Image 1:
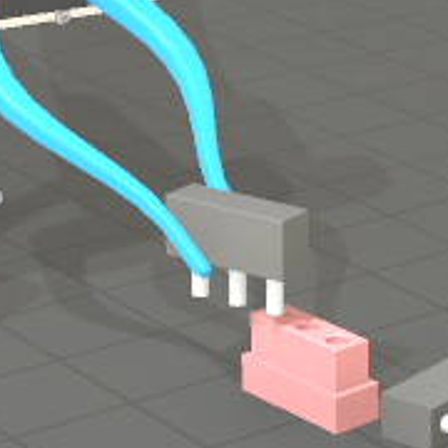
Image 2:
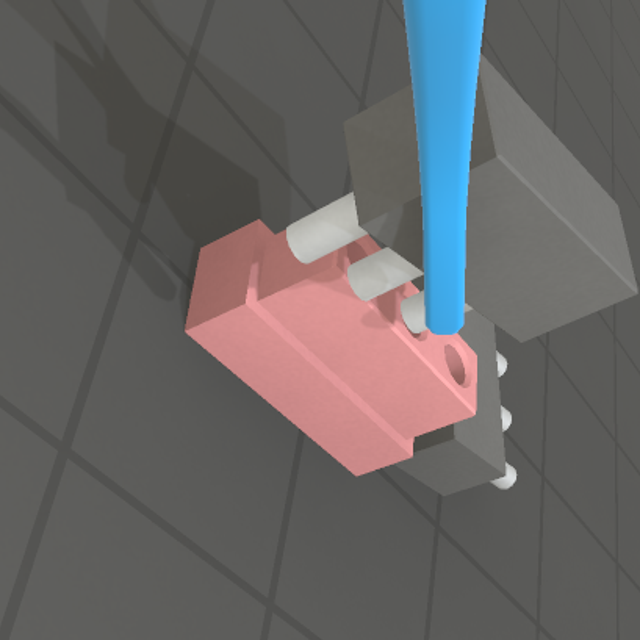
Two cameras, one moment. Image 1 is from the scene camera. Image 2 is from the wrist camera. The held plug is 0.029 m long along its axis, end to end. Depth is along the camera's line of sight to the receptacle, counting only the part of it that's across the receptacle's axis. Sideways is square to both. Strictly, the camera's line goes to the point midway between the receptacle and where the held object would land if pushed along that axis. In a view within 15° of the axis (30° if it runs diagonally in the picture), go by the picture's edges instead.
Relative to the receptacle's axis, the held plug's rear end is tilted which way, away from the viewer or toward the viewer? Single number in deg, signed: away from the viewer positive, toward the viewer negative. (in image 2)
+2

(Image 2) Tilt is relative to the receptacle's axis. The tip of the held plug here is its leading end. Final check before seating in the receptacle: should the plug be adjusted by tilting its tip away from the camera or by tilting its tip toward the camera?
It should be adjusted by tilting its tip 2° away from the camera.

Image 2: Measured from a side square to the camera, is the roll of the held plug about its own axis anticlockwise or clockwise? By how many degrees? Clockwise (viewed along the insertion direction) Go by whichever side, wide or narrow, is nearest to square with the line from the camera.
Clockwise, 35°

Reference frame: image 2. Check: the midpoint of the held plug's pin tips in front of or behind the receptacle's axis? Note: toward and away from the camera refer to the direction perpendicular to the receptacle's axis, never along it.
In front

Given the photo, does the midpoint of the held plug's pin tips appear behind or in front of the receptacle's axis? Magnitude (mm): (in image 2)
In front, 19 mm

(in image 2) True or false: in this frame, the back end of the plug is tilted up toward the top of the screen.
True

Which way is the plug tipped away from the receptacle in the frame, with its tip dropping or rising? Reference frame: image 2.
dropping

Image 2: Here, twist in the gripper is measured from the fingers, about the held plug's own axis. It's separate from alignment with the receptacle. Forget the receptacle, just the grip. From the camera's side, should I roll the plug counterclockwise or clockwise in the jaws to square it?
clockwise

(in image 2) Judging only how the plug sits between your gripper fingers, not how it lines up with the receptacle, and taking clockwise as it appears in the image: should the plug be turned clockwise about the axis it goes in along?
Yes

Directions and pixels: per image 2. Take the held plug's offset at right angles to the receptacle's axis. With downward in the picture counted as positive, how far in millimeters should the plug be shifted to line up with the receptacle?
+7 mm

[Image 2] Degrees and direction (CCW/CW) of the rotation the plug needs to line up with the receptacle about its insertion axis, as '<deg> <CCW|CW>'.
17 CW

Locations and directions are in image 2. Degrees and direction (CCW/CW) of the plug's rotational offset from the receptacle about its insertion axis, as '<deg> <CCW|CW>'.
17 CCW

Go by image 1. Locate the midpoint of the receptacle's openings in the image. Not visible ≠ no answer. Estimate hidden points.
[308, 325]

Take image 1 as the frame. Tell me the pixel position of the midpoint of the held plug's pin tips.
[237, 303]

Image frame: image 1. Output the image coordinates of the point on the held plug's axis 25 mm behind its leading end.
[236, 216]

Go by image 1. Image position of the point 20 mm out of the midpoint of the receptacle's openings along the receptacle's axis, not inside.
[306, 256]

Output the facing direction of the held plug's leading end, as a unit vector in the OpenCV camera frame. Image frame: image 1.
[-0.07, 0.88, 0.47]

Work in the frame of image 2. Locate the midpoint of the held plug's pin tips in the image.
[358, 283]

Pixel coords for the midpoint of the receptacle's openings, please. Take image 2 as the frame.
[413, 314]

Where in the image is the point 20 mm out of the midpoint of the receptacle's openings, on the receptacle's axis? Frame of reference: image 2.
[538, 263]

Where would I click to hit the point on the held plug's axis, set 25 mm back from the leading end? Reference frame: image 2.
[535, 197]

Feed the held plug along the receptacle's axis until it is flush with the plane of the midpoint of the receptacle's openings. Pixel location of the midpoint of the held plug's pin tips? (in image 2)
[333, 294]

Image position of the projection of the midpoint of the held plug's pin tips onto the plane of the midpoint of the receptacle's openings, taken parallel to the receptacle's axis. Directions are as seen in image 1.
[238, 316]

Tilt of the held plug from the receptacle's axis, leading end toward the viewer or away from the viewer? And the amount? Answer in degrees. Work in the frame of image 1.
Toward, 2°

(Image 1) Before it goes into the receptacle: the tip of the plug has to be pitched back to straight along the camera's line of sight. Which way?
Away from the lens
